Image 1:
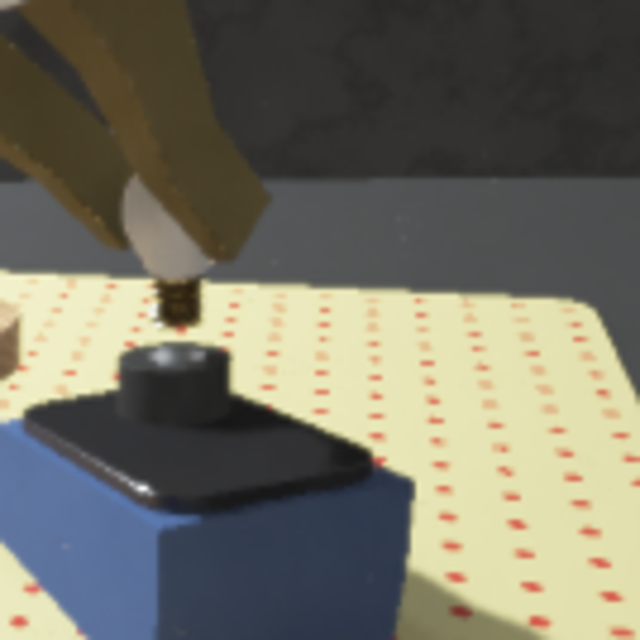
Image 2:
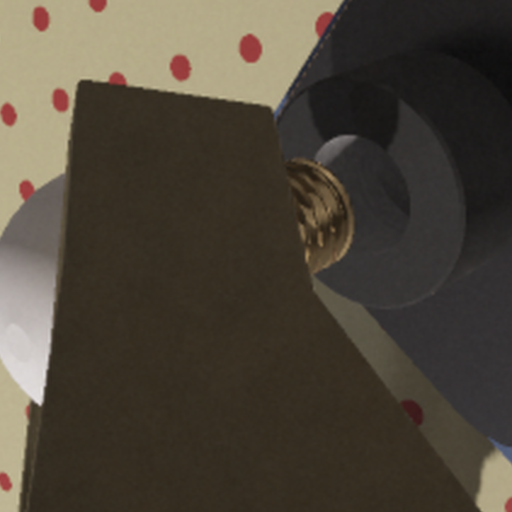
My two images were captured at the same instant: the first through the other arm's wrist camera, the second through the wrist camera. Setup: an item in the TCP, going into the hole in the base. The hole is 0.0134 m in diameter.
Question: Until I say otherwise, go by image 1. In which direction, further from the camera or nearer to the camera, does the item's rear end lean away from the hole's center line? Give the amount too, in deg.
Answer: 0°
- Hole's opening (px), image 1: [173, 355]
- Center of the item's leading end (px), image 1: [176, 324]
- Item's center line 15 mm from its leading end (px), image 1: [177, 259]
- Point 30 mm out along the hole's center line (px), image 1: [175, 226]
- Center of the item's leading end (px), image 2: [312, 211]
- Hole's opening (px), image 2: [358, 195]
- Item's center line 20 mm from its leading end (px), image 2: [176, 272]
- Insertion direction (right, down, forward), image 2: [0.72, -0.32, 0.61]
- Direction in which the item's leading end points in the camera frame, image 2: [0.72, -0.32, 0.62]
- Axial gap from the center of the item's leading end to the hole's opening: 7.4 mm
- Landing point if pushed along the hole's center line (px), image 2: [356, 191]
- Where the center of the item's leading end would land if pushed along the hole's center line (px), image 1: [175, 355]
